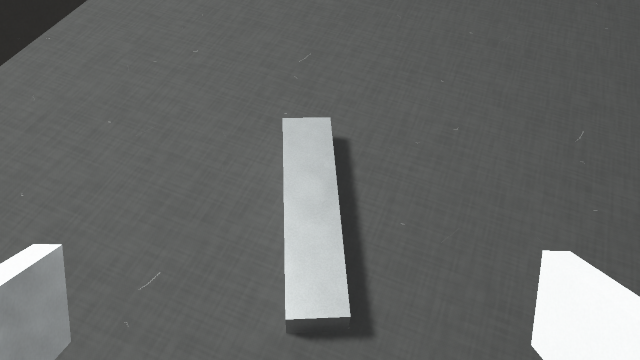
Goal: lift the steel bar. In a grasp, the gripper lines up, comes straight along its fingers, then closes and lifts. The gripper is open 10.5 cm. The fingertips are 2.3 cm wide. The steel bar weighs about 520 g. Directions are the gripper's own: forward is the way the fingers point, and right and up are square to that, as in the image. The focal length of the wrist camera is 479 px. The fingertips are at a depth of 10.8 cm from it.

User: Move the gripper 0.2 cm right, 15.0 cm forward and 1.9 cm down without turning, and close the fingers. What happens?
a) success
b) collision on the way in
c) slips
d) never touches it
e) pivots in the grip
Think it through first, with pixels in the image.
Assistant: Open fingertips: (211, 204) and (406, 207)
Their height above the table: 1.6 cm
Way in: clear.
The fingers overlap it by 1.7 cm from their tips.
Width at the pads: 3.0 cm
Once gripped, the pads press on it head-on.
Weight: about 520 g
Center of mass: (311, 211)
The pads can hold that.
Answer: a

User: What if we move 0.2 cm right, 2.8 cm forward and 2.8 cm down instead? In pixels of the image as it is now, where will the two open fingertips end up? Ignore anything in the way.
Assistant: (130, 340) and (485, 343)
